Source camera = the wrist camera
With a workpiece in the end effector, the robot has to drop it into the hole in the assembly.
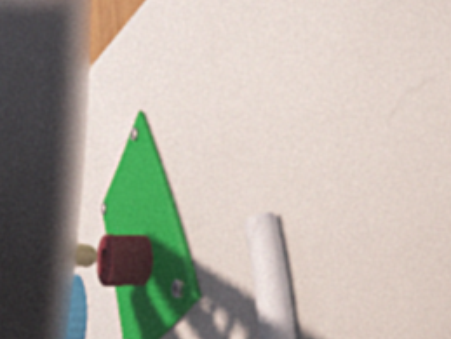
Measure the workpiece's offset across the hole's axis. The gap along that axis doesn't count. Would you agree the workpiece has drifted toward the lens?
Yes

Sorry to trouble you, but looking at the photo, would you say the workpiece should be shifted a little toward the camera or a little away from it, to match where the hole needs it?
away

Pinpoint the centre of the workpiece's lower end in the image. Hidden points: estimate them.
(96, 256)

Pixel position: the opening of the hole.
(103, 260)

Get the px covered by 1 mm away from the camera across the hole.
1.1

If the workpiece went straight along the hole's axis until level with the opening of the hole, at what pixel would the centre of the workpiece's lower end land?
(106, 257)

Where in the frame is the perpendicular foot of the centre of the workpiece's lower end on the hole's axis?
(93, 260)
